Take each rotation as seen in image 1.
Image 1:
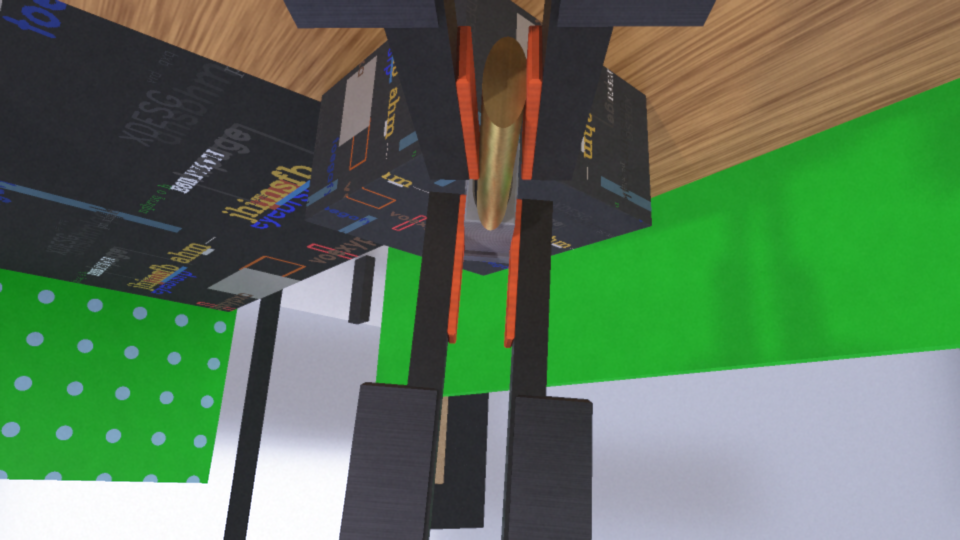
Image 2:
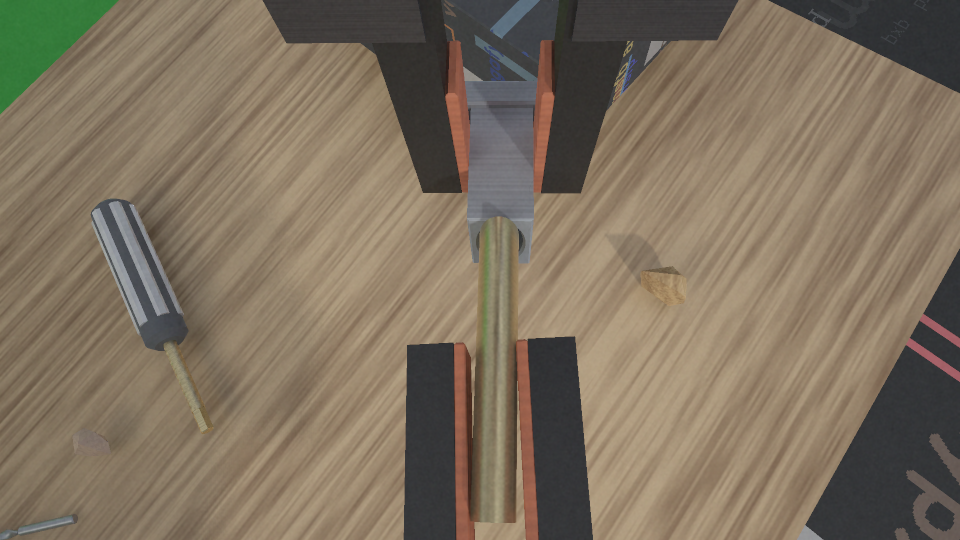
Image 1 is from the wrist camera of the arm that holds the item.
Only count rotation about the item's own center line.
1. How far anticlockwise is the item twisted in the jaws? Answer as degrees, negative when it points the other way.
-3
